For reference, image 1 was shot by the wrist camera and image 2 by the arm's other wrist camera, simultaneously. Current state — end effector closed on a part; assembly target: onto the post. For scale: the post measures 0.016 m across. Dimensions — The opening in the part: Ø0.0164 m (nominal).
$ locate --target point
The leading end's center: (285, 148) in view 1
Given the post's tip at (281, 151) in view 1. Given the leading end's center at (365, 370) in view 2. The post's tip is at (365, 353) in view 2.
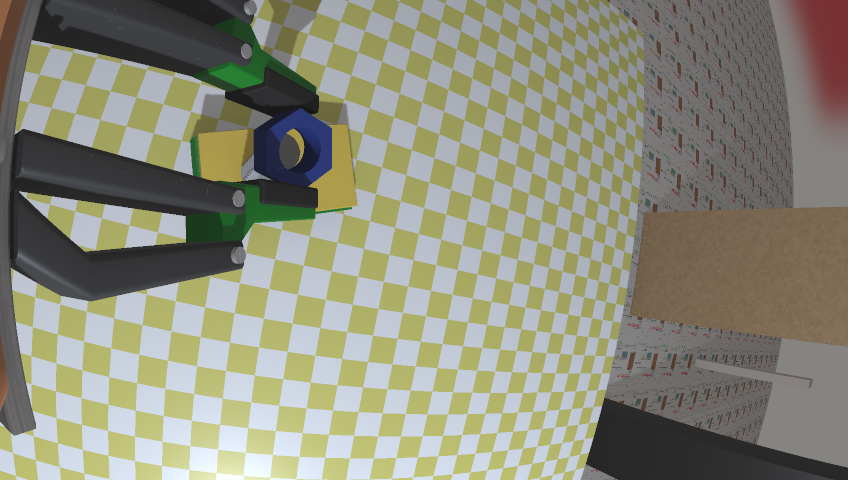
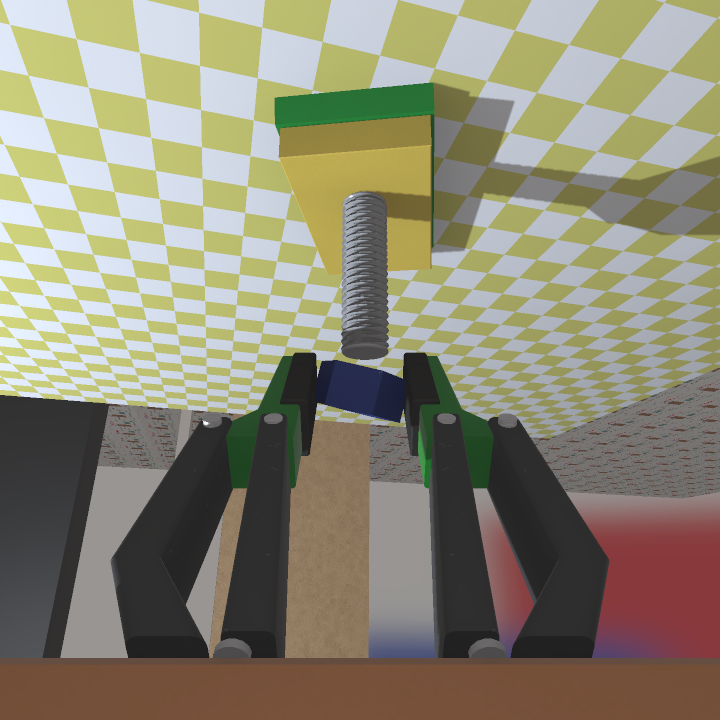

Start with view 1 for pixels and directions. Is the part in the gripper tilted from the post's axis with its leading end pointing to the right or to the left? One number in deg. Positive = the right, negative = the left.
-10
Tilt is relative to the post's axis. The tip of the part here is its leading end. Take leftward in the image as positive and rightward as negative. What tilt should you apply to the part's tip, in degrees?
-10°
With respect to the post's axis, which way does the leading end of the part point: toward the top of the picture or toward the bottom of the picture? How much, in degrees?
14° up
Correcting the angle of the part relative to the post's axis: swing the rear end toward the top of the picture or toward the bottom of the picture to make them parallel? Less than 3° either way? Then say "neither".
up
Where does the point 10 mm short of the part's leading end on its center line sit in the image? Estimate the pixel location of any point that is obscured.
(296, 149)
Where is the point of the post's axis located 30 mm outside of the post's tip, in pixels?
(304, 133)
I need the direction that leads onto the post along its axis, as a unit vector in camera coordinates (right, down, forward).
[-0.56, 0.00, 0.83]
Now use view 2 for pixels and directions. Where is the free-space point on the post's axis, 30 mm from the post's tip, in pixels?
(365, 445)
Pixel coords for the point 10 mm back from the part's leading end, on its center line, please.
(357, 400)
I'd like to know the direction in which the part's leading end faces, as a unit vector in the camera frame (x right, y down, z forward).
[0.24, -0.96, 0.12]
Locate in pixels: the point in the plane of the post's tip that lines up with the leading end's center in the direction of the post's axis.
(365, 353)
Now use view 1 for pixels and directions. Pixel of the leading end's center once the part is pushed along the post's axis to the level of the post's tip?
(281, 151)
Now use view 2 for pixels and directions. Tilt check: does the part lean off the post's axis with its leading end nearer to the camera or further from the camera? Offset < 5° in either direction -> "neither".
nearer
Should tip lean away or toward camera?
away
